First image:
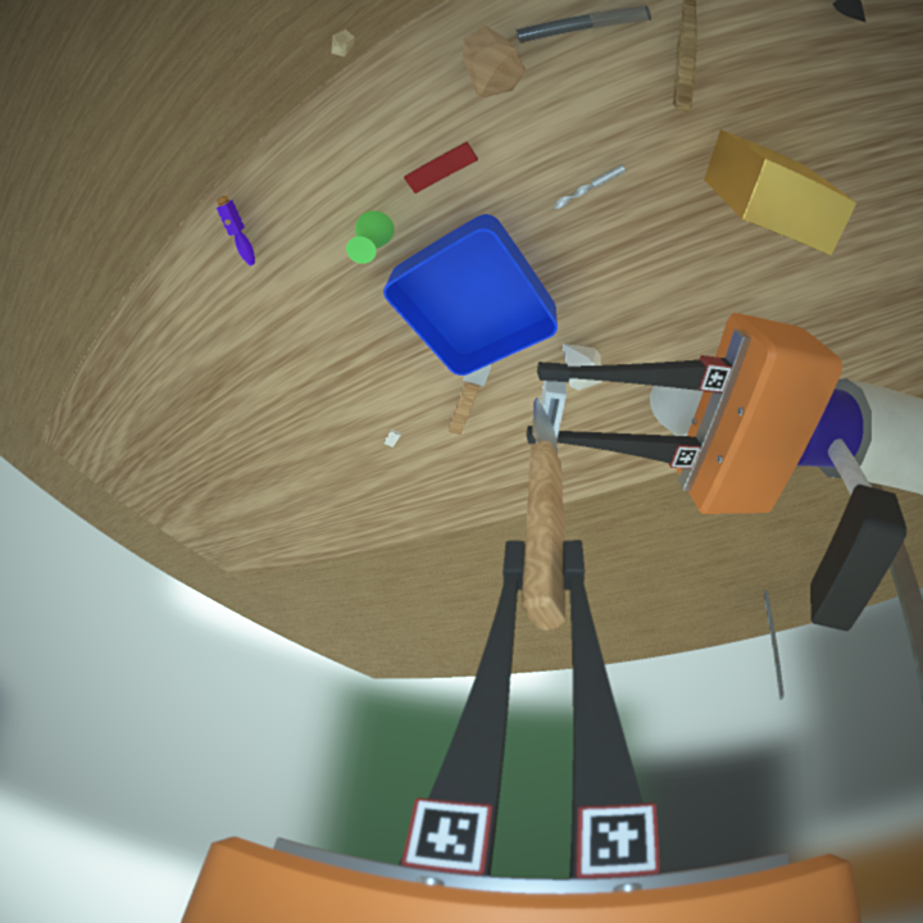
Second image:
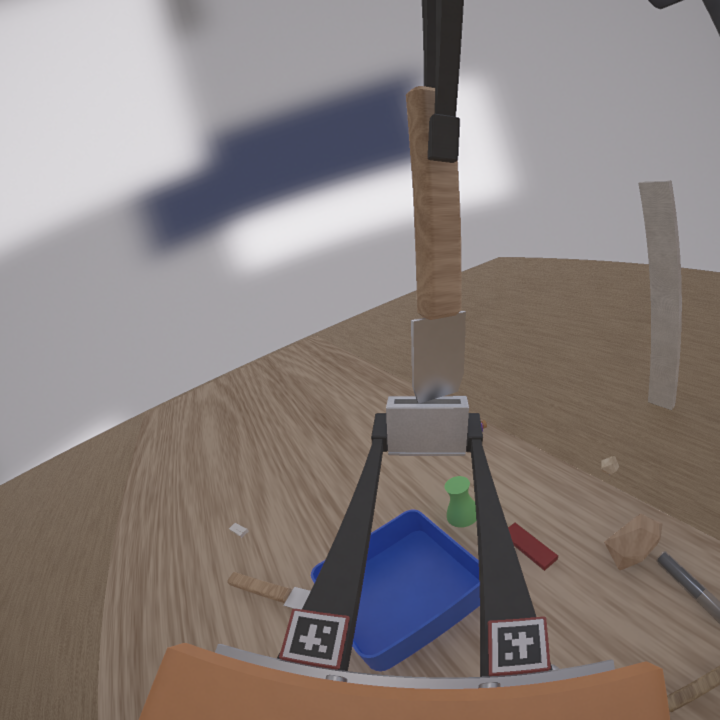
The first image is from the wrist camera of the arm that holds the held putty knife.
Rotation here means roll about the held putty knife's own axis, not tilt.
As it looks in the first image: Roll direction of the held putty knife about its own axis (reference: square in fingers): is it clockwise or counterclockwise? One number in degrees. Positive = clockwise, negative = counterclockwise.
-22.7

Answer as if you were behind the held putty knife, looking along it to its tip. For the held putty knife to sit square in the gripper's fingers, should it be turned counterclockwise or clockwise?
Clockwise

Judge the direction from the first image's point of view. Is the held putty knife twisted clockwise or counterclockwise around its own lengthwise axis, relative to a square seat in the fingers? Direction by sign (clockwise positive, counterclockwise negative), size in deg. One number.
-22.7
